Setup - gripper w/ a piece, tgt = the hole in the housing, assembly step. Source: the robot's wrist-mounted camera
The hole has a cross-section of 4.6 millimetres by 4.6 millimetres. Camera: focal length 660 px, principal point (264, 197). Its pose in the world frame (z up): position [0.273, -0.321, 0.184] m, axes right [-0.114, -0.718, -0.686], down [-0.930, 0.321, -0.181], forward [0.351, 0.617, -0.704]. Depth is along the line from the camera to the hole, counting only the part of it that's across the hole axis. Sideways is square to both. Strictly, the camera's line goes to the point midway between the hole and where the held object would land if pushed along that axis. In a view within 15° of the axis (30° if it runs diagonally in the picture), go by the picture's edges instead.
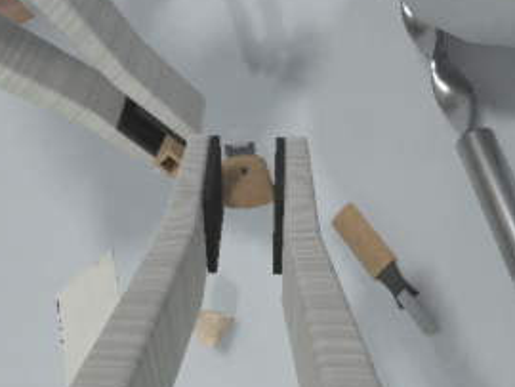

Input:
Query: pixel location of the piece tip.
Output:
(237, 137)

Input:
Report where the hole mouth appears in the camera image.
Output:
(169, 164)

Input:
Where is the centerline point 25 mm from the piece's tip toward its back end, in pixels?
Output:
(242, 161)

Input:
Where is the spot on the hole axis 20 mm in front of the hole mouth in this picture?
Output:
(152, 204)

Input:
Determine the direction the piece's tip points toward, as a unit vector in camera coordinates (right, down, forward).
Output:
[-0.08, -0.32, 0.94]

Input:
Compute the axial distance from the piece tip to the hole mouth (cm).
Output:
0.47

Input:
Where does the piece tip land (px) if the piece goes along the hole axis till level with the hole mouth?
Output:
(240, 128)

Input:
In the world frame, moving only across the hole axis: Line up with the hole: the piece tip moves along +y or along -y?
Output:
+y

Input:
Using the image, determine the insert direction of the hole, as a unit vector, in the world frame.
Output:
[0.81, 0.22, -0.55]

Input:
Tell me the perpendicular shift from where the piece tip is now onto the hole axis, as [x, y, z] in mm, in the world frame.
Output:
[-2.9, 24.6, 5.6]

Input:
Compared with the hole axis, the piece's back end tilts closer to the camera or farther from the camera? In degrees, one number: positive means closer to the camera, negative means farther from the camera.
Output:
20

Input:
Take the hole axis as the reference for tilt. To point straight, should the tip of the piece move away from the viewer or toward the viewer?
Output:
toward

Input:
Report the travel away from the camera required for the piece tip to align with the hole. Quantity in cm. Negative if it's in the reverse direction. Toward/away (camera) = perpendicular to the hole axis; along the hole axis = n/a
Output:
2.04

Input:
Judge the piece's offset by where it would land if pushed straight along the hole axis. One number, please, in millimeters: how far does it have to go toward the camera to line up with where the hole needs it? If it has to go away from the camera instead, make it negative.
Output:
-20.4 mm

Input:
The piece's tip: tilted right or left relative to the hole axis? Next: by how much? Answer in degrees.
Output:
5 deg left

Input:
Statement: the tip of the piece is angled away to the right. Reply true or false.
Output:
false

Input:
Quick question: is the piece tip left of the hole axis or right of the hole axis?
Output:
right

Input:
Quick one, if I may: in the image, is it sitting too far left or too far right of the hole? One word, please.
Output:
right

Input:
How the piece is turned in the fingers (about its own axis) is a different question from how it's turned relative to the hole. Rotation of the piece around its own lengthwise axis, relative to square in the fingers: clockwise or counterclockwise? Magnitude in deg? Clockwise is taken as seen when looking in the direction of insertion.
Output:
Hard to tell from this view: somewhere between 22 deg clockwise and 19 deg counterclockwise. A closer look or another angle would help.
